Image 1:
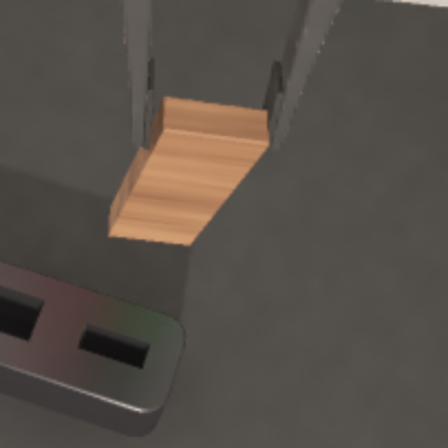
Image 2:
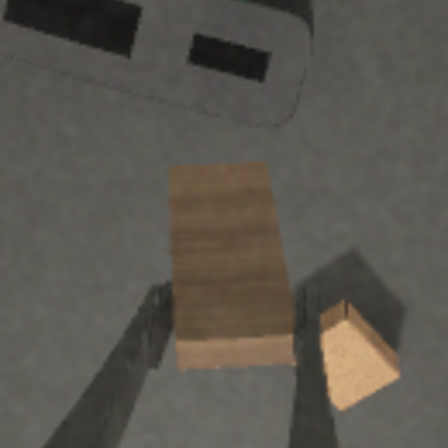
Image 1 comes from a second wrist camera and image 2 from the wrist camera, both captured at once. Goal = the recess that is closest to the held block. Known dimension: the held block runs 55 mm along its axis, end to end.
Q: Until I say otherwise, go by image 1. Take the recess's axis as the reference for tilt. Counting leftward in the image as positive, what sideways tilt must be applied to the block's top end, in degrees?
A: 8°
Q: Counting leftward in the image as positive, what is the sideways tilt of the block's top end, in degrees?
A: -8°
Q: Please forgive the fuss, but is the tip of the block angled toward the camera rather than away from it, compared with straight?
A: No
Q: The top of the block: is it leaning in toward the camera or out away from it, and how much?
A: In toward the camera, 6 degrees
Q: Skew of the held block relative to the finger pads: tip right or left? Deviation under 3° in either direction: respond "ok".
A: left
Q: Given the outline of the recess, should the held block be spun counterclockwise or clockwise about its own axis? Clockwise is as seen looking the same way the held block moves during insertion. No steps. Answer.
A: clockwise
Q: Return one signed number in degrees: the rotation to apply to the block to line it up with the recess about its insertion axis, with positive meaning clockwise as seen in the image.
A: 16
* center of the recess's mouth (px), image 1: [114, 345]
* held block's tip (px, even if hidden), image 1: [149, 227]
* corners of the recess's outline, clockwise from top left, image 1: [86, 323], [150, 344], [142, 369], [77, 347]
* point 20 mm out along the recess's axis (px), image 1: [119, 321]
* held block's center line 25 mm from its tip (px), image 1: [175, 185]
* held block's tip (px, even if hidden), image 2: [218, 177]
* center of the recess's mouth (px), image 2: [229, 58]
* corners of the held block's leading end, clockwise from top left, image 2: [170, 166], [264, 162], [264, 188], [172, 192]
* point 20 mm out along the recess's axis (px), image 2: [224, 83]
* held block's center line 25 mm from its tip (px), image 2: [225, 248]
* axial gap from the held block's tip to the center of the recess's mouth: 7.83 cm
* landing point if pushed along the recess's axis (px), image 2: [238, 57]
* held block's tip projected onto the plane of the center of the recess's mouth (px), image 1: [121, 345]
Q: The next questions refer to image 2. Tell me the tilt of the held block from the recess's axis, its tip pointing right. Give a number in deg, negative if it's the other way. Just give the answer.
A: -8
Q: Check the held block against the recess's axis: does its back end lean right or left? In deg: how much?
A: 8° right
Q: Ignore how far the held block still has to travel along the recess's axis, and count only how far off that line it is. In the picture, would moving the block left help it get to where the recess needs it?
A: Yes
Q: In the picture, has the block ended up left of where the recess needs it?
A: No
